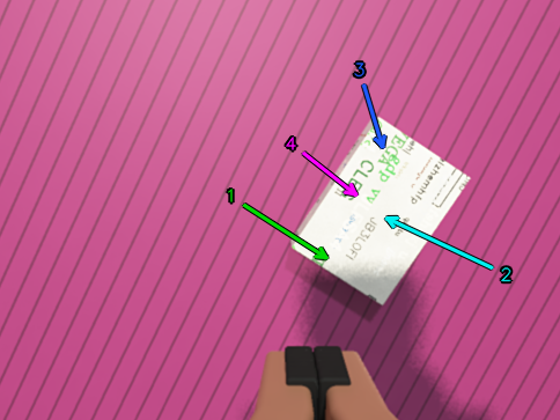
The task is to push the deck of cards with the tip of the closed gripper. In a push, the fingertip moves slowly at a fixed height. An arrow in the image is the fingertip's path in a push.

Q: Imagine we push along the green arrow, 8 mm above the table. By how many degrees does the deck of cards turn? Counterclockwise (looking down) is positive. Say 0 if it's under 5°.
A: 30

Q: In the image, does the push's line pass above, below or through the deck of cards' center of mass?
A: Below it

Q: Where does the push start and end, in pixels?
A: From [244, 205] to [326, 257]
